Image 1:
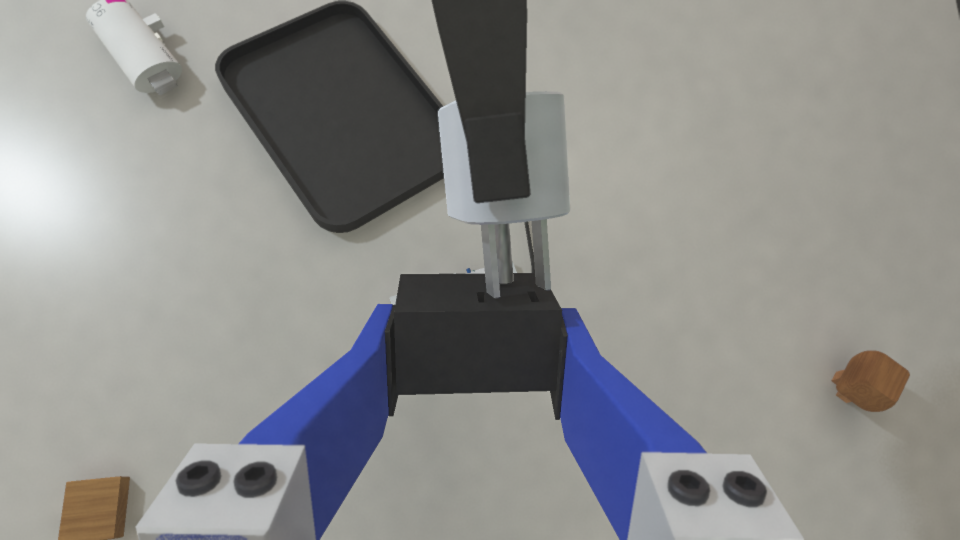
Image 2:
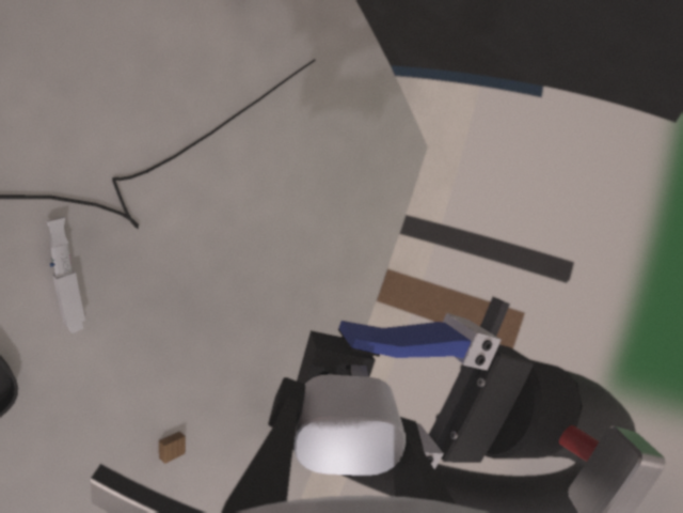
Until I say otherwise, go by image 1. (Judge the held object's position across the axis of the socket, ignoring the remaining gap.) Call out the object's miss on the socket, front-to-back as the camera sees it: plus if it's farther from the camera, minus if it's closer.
-2.2 mm
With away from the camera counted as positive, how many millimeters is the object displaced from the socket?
-2.2 mm
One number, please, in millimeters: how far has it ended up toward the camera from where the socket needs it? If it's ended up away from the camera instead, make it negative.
+2.2 mm
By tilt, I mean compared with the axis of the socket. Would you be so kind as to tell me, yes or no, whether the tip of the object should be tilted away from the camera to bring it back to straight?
Yes
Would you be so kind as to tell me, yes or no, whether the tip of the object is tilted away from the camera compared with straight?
No
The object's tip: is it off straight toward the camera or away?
Toward, by 7.0°.
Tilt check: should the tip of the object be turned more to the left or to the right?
left
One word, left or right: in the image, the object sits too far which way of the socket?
right
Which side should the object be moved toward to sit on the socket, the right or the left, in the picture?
left
